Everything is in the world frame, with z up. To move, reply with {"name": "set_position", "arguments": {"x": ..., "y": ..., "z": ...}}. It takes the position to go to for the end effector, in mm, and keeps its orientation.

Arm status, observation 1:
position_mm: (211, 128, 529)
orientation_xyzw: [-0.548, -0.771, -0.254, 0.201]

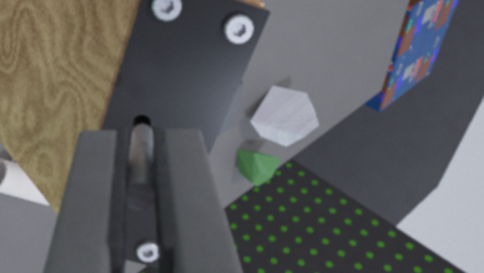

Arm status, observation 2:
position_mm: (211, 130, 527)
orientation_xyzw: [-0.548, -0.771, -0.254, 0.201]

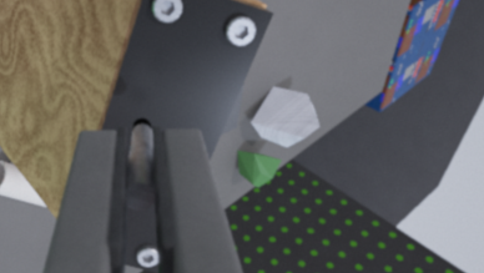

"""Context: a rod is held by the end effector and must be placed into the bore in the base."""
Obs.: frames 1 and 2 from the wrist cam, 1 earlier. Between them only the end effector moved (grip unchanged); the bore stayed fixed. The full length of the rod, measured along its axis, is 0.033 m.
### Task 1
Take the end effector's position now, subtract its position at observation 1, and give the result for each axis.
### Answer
(0, 2, -2)
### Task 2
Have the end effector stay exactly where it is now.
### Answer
{"name": "set_position", "arguments": {"x": 211, "y": 130, "z": 527}}
